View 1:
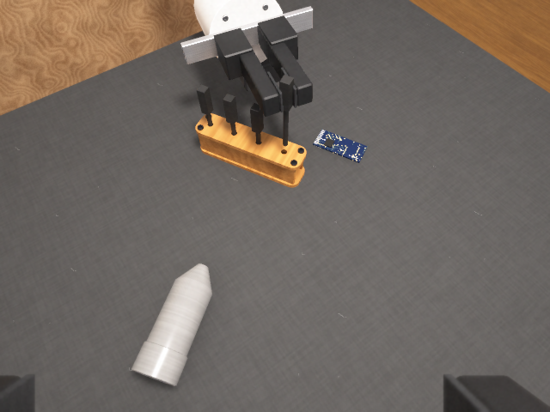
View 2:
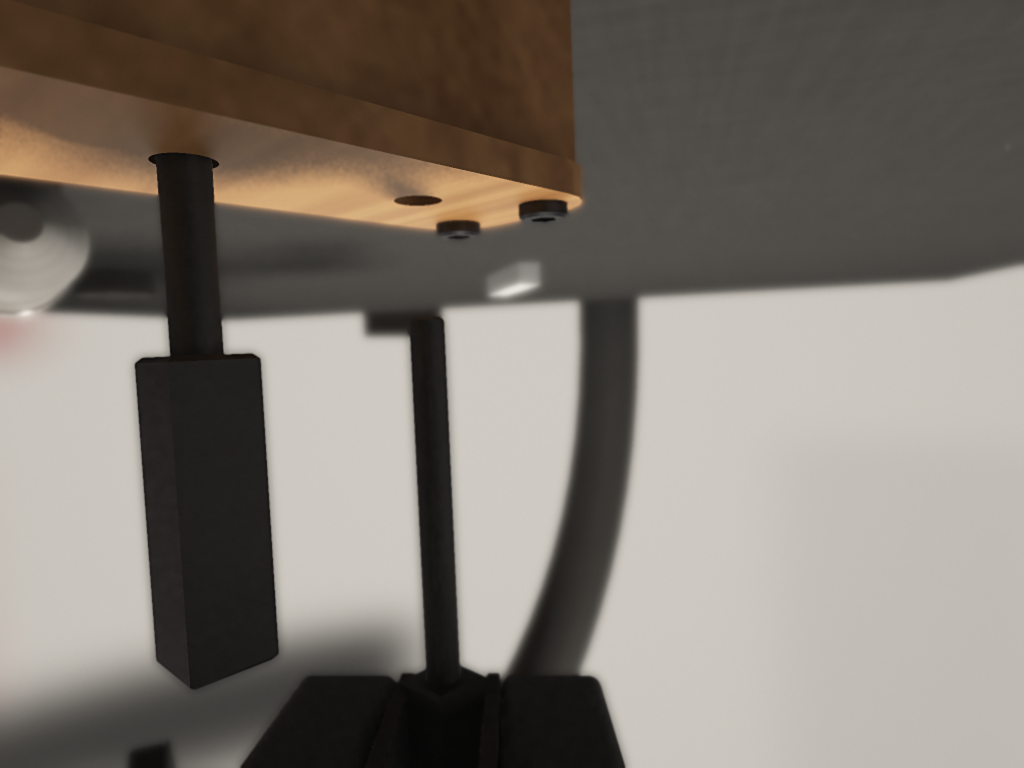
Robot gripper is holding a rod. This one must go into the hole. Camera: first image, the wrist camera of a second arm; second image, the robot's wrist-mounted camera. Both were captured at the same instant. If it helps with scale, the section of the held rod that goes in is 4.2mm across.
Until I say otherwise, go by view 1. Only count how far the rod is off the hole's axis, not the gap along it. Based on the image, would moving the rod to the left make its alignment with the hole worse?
No
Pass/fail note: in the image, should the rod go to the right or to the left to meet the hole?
To the left
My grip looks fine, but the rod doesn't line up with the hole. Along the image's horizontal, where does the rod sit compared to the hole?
To the right of it.
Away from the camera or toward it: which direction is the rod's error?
Toward the camera.
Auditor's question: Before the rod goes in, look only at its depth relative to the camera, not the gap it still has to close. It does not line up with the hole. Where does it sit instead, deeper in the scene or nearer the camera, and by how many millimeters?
Nearer the camera, 2.4 mm
